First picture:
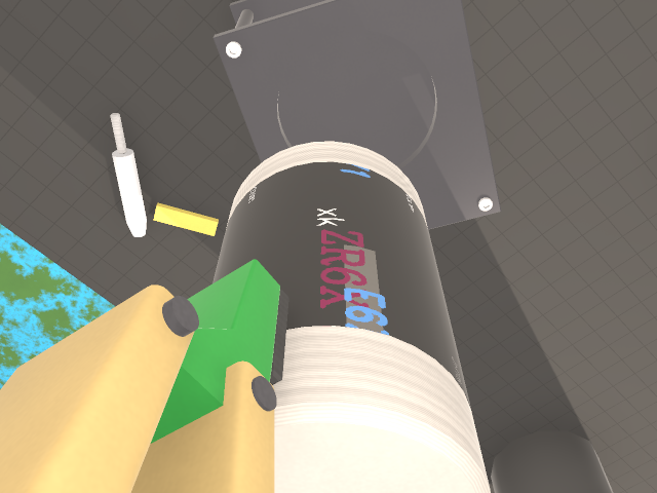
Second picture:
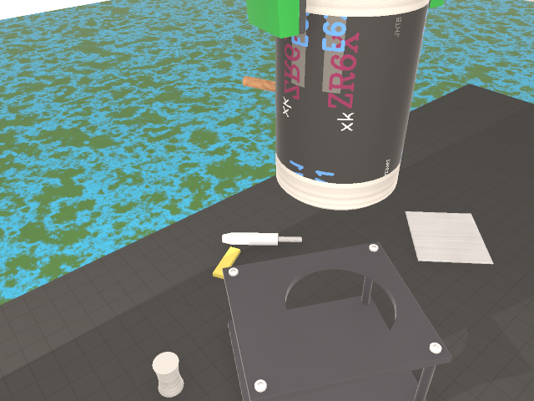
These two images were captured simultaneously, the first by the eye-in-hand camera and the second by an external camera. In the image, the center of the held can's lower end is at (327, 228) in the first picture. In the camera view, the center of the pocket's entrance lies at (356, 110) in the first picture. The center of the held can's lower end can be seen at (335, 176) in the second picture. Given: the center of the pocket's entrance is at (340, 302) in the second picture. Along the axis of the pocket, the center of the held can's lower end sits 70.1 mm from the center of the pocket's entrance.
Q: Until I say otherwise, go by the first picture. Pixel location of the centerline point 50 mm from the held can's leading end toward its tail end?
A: (326, 347)
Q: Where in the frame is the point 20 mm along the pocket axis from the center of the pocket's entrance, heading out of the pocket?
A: (359, 133)
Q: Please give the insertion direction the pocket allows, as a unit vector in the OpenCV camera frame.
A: [0.00, -0.53, 0.85]
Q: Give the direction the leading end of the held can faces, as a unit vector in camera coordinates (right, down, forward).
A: [0.00, -0.53, 0.85]
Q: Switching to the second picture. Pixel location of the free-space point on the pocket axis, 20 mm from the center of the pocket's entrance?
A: (343, 274)
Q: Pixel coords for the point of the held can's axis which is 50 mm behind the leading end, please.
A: (344, 67)
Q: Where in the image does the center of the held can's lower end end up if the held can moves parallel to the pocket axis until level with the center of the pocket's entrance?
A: (326, 286)
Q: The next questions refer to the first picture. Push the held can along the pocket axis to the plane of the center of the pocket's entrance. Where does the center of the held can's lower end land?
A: (327, 128)
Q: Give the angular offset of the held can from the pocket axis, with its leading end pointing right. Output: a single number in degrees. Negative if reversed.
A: 0
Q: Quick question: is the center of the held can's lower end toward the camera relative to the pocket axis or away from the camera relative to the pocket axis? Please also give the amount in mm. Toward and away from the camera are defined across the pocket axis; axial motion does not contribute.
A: Away, 6.3 mm
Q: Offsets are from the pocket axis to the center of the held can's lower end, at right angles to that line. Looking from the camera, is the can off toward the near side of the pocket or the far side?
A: Far side
